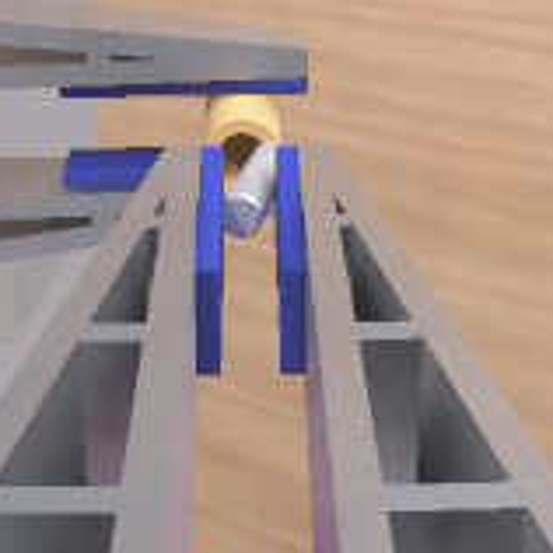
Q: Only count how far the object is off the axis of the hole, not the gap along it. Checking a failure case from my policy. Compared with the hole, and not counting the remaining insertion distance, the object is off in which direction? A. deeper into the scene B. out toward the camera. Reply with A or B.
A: B
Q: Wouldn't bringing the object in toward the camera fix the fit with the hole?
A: No
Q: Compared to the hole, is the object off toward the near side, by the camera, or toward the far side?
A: Toward the near side, 3.0 mm.
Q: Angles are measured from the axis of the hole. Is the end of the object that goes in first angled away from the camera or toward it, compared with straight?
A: away
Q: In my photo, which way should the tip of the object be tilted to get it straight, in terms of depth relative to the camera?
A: Toward the camera
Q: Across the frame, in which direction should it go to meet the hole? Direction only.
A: left
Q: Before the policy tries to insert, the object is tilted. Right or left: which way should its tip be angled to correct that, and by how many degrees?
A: Left, 7 degrees
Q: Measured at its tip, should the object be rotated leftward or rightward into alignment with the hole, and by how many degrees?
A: Leftward, 7°
